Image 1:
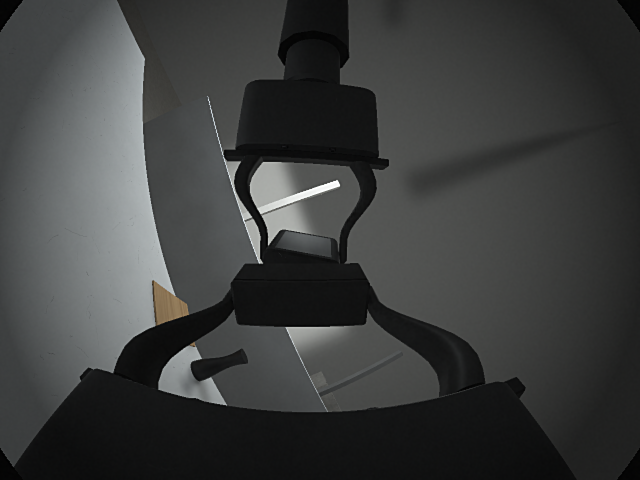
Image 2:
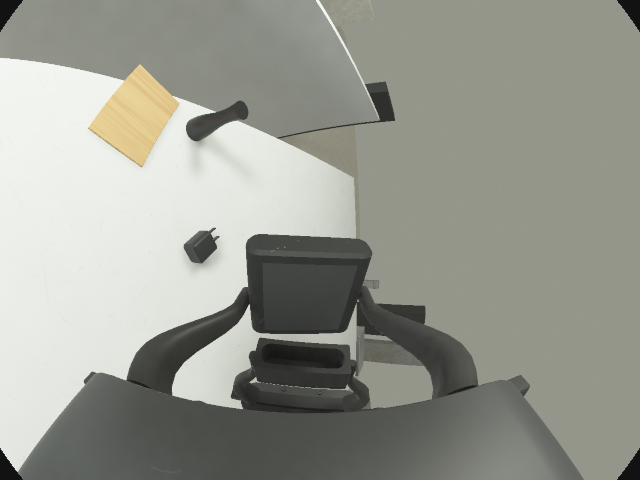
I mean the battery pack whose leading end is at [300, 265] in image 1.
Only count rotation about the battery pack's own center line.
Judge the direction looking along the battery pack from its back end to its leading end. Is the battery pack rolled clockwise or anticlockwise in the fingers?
Anticlockwise
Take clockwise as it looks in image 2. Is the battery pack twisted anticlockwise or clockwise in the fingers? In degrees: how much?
6° anticlockwise
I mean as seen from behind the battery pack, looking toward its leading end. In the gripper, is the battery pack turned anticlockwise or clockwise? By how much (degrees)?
6° anticlockwise
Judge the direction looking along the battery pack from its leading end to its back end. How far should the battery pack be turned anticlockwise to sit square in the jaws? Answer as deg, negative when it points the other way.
6
